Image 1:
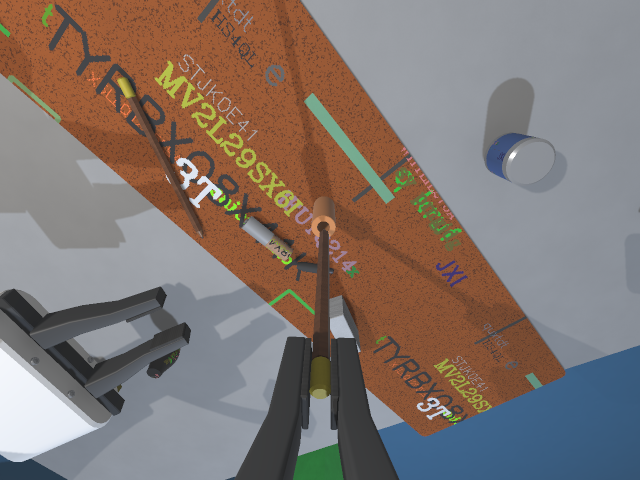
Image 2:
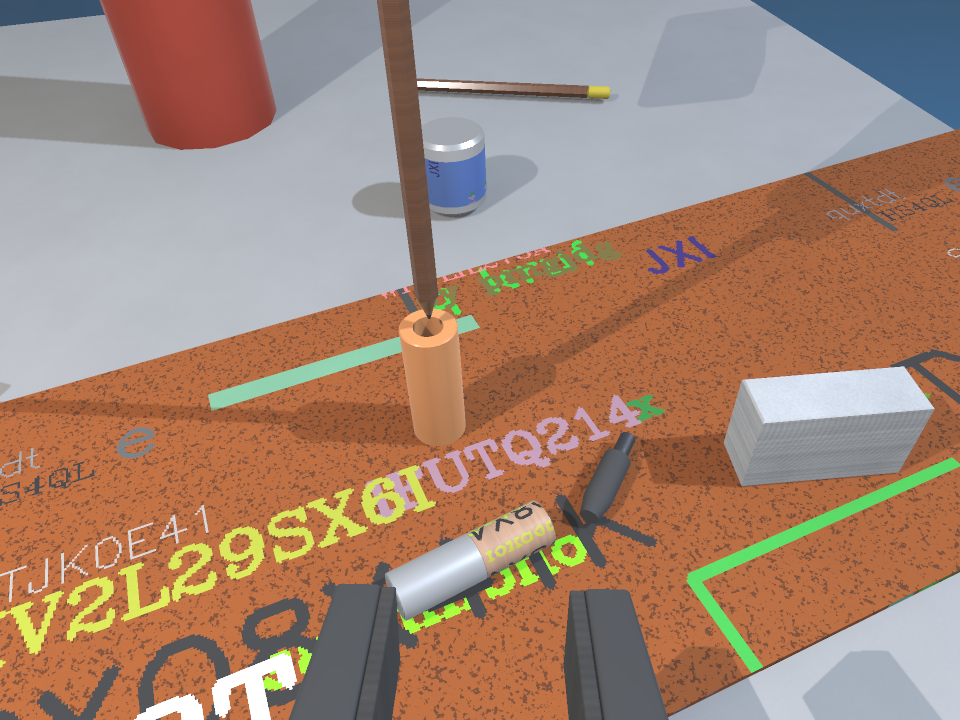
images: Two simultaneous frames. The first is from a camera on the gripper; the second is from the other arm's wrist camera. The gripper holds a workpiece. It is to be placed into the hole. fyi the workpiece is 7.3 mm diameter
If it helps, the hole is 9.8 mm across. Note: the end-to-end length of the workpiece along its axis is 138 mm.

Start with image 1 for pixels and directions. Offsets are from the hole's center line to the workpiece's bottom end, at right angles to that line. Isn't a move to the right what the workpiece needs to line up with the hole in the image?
No
